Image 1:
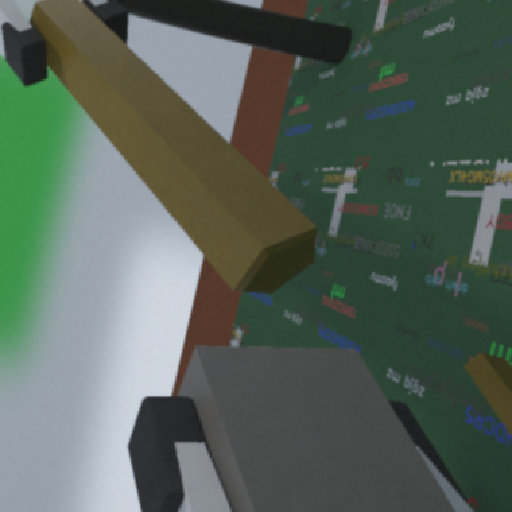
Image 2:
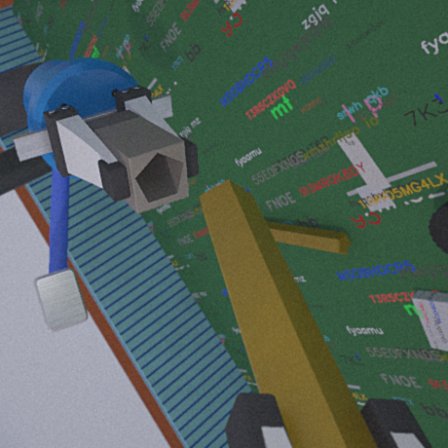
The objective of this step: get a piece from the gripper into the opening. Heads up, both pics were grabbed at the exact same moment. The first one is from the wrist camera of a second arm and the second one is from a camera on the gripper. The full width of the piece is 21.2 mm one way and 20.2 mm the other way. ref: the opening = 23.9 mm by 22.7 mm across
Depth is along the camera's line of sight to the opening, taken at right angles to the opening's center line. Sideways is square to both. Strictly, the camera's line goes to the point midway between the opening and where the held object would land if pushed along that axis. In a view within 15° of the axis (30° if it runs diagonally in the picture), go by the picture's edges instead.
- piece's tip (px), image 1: [282, 268]
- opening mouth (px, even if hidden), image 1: [250, 395]
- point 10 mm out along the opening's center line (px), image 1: [231, 347]
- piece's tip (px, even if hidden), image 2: [224, 200]
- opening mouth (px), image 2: [160, 178]
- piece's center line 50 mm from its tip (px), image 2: [259, 290]
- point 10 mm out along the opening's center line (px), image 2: [171, 186]
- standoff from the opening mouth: 26.0 mm
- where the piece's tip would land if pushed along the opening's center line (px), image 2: [191, 178]
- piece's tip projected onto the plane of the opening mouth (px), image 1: [346, 379]

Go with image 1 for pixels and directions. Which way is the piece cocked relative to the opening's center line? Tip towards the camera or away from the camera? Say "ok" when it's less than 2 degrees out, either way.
away

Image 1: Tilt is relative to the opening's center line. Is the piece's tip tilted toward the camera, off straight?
No.

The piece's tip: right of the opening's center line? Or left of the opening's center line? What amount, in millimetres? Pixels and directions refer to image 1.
right, 15.6 mm

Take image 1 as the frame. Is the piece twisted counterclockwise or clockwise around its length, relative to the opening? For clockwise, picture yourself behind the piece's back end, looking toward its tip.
clockwise

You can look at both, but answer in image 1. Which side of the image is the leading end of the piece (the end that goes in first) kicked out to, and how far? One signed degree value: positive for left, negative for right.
-14°

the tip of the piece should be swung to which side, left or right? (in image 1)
left
